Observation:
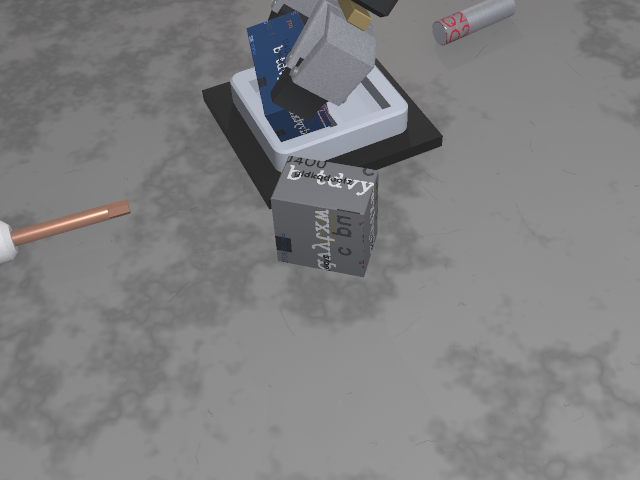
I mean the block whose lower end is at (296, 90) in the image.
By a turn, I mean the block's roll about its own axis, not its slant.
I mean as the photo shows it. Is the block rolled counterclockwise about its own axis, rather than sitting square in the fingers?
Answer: No
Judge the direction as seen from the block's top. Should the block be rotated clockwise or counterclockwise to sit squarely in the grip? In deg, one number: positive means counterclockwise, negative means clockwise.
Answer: 6
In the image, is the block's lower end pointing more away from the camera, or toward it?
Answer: Away
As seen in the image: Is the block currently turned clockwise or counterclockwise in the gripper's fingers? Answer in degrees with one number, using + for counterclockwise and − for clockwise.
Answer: -6
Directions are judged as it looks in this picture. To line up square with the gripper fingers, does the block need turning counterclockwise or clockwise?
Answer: Counterclockwise
